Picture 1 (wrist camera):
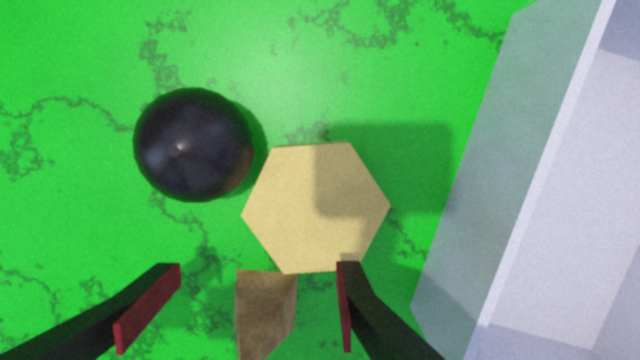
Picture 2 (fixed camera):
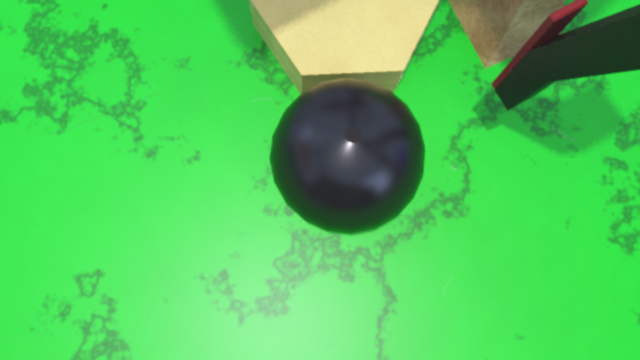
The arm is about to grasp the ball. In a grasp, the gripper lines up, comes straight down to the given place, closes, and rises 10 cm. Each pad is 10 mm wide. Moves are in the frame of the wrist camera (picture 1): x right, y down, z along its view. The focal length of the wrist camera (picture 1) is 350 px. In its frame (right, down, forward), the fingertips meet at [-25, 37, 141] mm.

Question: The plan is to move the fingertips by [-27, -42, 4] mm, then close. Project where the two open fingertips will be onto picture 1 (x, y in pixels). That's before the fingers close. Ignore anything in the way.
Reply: [119, 169] and [270, 168]

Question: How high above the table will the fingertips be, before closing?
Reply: 28 mm

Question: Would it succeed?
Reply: Yes

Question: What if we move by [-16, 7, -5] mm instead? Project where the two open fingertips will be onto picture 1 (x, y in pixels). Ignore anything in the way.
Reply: [133, 294] and [294, 292]

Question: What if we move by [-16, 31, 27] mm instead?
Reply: [170, 323] and [299, 322]

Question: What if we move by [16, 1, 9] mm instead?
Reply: [228, 270] and [373, 269]

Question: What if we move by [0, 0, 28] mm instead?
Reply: [204, 257] and [333, 256]

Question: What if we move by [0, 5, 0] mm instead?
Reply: [181, 285] and [335, 283]

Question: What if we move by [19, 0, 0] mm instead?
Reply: [227, 273] and [382, 272]
